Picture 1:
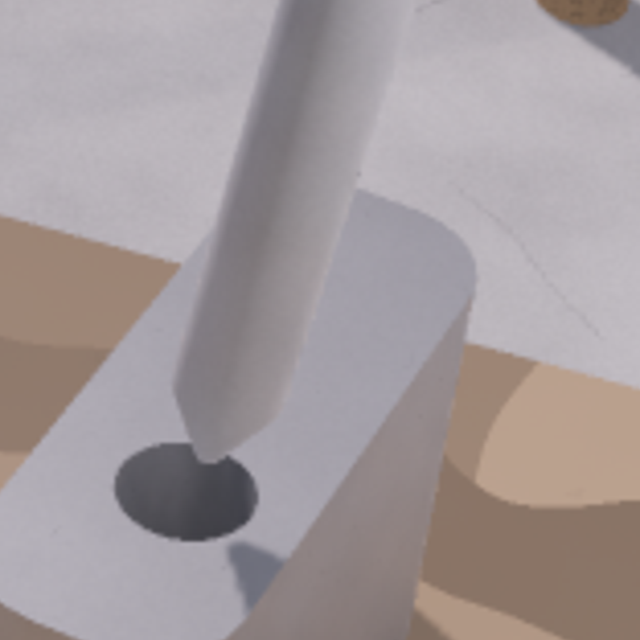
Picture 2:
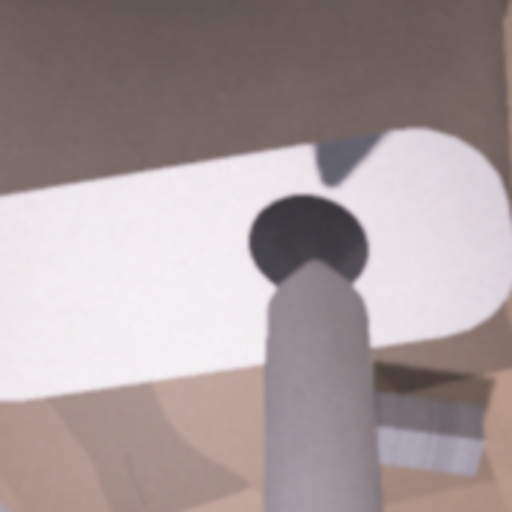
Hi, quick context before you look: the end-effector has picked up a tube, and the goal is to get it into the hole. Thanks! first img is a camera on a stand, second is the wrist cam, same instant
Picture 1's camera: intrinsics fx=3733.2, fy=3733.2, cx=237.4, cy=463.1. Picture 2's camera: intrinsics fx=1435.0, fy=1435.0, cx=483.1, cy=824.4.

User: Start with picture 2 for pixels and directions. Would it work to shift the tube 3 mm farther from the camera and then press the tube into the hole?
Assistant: Not yet. Swing the tube's tail end 2° left and 10° farther from the camera, pivoting on its leading end. Then make that move, and slide it straight in.
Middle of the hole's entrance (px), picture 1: (186, 491)
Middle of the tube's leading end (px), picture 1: (208, 452)
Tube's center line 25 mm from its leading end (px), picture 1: (259, 285)
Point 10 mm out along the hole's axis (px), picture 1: (196, 416)
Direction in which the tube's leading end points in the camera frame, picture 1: [-0.20, 0.62, 0.76]
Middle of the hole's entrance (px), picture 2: (308, 247)
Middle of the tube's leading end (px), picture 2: (316, 271)
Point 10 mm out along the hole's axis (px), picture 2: (305, 303)
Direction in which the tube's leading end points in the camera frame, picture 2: [-0.09, -0.76, 0.64]
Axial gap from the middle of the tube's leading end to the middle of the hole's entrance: 8 mm
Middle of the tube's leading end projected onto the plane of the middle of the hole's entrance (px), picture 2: (318, 227)
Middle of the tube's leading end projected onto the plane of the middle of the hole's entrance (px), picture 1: (200, 510)
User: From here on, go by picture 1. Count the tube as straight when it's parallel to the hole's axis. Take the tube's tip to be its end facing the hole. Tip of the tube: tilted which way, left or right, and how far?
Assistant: 6° to the left
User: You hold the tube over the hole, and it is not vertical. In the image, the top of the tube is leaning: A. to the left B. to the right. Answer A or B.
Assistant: B
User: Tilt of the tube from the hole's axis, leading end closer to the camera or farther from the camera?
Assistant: Farther
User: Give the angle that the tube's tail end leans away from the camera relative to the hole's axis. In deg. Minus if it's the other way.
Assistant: -8
